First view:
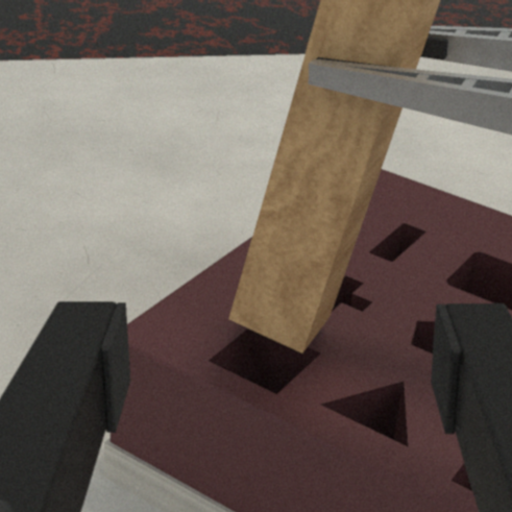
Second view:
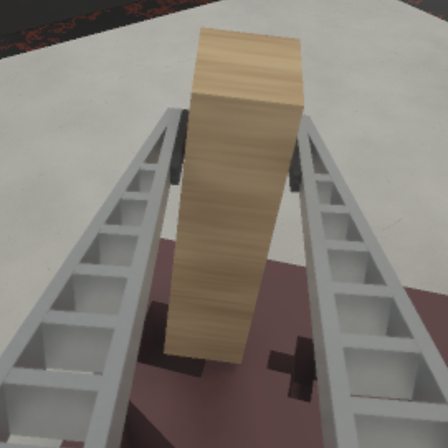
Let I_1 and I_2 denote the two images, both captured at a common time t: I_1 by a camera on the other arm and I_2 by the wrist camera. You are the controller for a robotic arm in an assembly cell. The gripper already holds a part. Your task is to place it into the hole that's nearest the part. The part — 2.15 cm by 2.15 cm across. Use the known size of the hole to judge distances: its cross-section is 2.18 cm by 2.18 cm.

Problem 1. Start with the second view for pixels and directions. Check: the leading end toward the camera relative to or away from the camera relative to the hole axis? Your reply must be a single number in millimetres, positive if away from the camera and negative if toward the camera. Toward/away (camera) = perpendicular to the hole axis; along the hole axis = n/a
-1.0
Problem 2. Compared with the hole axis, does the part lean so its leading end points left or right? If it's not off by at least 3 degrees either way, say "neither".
left
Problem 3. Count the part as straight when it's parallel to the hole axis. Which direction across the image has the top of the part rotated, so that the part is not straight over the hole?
Right
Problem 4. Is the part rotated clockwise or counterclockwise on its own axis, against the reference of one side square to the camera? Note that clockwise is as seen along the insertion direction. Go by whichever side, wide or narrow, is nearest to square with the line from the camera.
counterclockwise
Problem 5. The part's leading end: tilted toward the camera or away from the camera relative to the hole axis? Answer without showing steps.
away
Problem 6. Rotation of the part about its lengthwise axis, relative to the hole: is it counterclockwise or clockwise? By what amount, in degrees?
counterclockwise, 11 degrees
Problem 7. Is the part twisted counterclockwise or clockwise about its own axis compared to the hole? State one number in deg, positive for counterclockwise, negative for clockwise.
11
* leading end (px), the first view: (280, 318)
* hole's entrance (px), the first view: (265, 356)
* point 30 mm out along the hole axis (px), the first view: (273, 262)
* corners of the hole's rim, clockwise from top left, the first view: (207, 360), (254, 322), (321, 353), (276, 394)
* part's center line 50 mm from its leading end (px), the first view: (332, 153)
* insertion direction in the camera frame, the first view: [-0.08, 0.83, 0.55]
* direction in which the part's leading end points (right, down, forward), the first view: [-0.26, 0.83, 0.50]
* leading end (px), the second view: (205, 322)
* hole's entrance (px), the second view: (175, 337)
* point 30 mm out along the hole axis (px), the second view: (172, 262)
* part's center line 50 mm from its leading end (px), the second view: (224, 211)
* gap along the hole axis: 7.1 mm
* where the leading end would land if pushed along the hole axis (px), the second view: (205, 339)
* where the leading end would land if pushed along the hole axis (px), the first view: (278, 338)
